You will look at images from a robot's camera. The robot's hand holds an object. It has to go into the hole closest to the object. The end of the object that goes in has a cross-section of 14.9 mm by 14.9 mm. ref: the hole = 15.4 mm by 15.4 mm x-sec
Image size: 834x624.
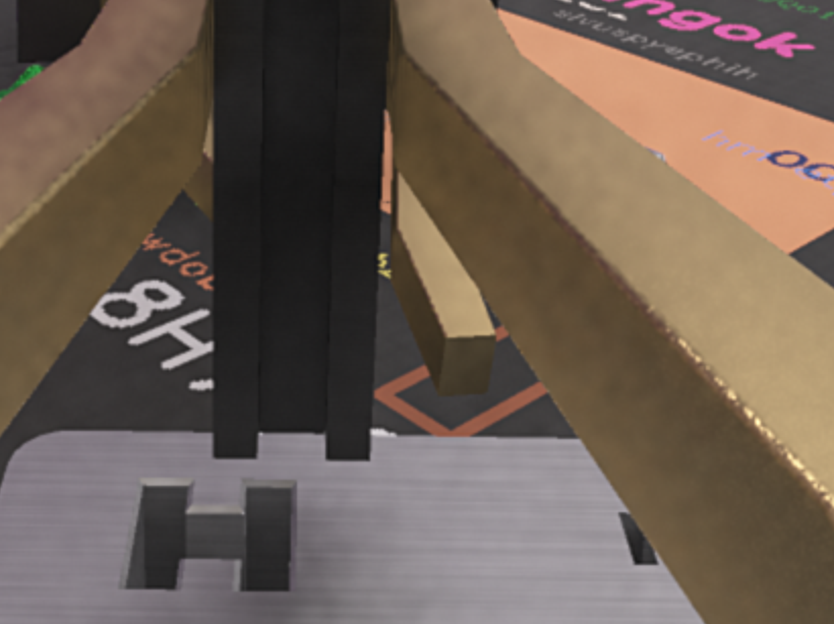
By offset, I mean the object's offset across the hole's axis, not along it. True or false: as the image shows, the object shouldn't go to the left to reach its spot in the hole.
False
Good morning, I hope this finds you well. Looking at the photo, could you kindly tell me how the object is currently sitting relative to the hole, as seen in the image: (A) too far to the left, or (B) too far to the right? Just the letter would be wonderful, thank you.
B
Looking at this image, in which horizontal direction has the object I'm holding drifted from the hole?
To the right.
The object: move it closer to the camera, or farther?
Closer
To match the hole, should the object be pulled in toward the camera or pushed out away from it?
Pulled in
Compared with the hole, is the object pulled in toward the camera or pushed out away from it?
Pushed out
